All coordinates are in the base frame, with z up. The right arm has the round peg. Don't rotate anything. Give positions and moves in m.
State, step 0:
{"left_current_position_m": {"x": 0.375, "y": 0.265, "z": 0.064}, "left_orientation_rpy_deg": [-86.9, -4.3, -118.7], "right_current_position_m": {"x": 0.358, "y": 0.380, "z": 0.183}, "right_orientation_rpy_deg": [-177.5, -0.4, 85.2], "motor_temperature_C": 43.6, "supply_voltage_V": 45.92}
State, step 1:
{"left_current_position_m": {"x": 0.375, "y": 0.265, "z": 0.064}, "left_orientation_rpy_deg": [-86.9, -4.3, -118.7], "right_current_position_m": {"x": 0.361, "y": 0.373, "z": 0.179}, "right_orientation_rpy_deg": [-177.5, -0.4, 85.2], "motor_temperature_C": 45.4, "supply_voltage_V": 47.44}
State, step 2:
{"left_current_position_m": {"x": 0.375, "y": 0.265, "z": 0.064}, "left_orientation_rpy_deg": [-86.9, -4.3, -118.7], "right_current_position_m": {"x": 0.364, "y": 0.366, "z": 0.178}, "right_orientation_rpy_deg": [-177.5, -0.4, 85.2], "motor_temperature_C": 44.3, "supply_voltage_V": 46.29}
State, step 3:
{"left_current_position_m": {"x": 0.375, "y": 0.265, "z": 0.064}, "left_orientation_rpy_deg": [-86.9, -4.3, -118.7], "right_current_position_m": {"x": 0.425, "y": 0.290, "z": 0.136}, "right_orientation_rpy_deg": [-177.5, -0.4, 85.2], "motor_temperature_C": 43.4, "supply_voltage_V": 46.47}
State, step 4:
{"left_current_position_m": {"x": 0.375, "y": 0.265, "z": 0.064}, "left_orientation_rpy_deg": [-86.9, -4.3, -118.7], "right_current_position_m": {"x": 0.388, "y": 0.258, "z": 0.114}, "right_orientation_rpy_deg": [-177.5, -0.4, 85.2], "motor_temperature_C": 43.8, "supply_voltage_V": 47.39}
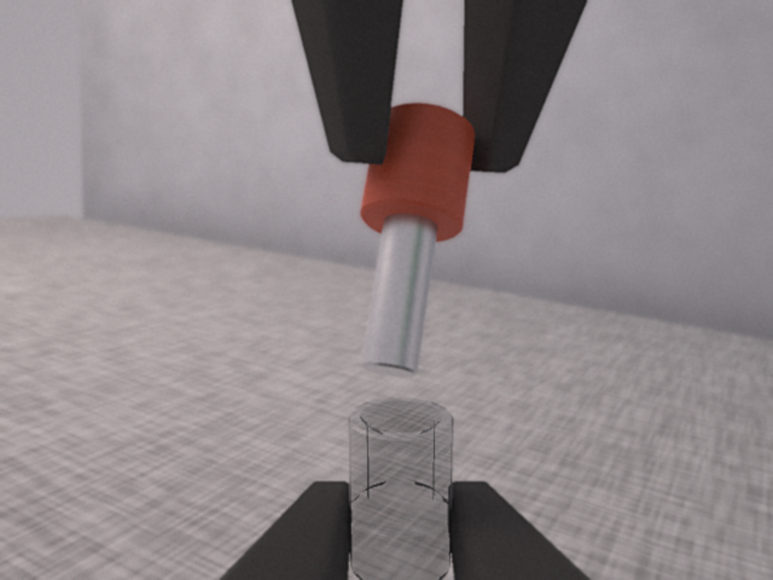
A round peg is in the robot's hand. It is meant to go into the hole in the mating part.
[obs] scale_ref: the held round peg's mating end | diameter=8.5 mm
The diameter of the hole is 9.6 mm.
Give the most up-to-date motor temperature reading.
43.8 C
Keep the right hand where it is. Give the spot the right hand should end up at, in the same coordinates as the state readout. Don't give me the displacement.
{"x": 0.388, "y": 0.258, "z": 0.114}
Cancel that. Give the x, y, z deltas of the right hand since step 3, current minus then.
{"x": -0.037, "y": -0.032, "z": -0.022}
